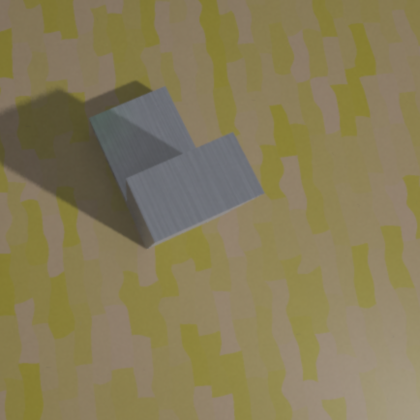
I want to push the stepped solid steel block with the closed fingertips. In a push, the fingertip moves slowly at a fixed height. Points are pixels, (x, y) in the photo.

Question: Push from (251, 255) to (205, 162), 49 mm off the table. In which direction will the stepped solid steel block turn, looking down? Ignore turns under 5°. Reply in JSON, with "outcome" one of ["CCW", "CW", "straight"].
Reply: {"outcome": "CCW"}

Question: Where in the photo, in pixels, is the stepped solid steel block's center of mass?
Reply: (171, 183)

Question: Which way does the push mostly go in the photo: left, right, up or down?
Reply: up
